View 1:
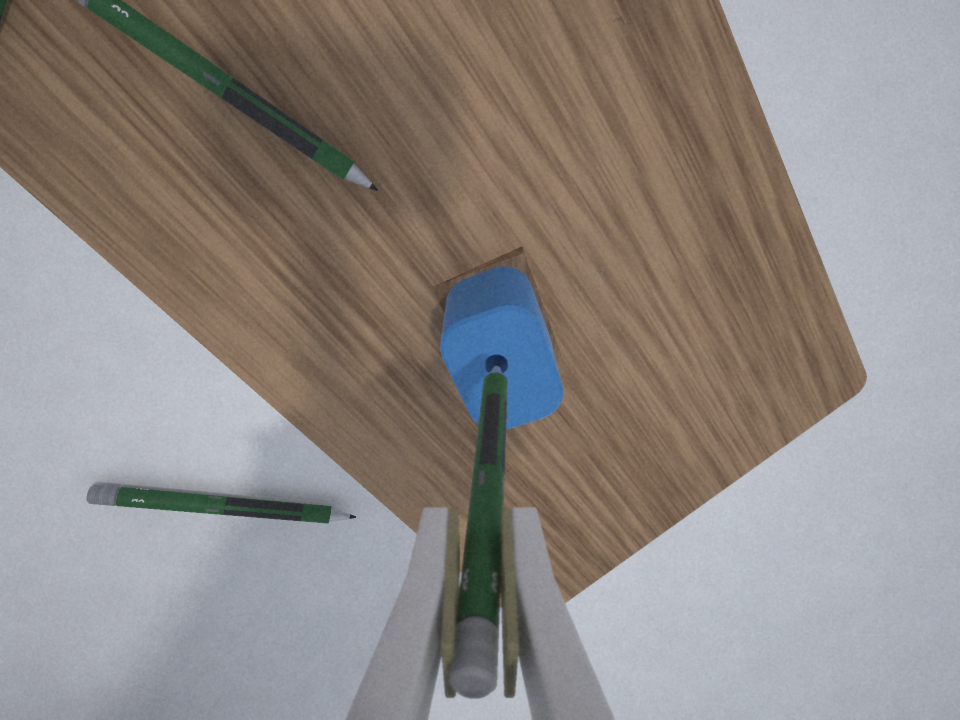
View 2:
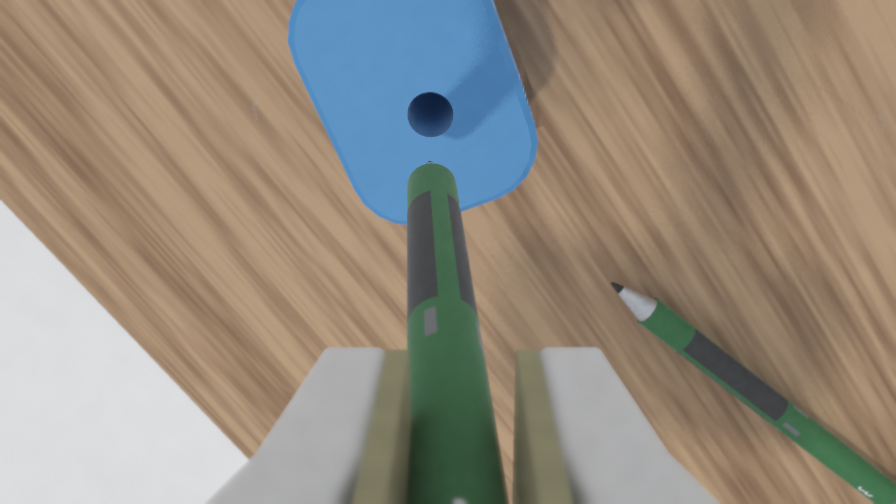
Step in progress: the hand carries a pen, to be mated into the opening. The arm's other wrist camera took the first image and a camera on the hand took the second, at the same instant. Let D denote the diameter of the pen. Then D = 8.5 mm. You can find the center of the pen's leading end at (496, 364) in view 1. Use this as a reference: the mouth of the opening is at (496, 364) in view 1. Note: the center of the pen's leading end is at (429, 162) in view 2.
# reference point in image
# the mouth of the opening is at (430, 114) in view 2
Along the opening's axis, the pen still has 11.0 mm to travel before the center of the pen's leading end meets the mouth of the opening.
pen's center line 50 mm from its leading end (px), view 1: (490, 451)
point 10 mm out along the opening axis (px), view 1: (497, 378)
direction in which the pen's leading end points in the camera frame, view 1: [0.06, -0.48, 0.88]
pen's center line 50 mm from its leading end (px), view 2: (439, 285)
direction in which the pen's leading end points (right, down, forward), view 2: [-0.06, -0.42, 0.91]
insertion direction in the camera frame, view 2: [0.00, -0.42, 0.91]
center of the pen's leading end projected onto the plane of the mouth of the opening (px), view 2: (431, 145)
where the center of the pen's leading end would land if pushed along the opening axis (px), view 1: (496, 350)
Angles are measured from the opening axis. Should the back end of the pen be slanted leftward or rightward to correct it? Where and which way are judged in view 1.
It should be slanted rightward.
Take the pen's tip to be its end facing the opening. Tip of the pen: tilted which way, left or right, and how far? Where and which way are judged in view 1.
3.6° to the right
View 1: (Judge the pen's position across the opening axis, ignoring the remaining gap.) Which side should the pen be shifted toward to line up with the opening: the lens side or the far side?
the far side
